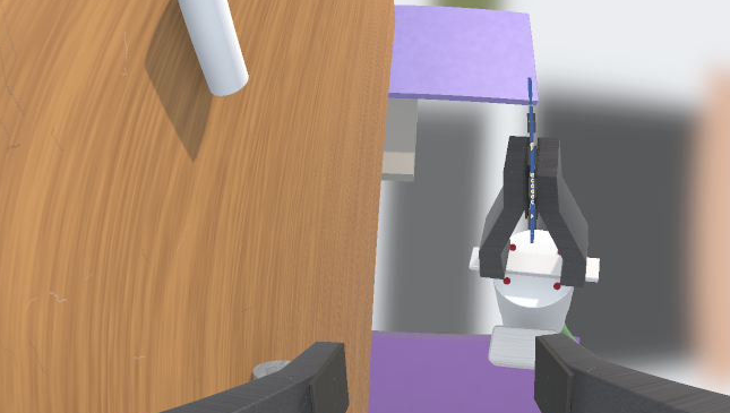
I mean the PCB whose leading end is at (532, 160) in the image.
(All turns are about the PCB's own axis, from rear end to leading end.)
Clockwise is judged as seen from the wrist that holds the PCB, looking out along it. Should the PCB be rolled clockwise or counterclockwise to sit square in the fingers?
counterclockwise
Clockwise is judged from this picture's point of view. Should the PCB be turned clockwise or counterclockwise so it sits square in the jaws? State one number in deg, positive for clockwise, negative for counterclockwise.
4
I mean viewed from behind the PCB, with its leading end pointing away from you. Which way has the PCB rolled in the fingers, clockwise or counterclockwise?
clockwise
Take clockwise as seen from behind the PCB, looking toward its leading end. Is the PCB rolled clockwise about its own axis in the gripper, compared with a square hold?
yes
